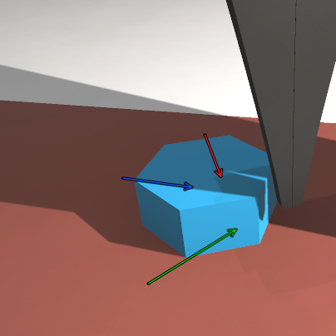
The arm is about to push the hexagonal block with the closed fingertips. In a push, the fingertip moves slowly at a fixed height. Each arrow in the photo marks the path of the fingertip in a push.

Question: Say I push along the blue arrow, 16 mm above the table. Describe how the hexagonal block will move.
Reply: It slides along with almost no turn.
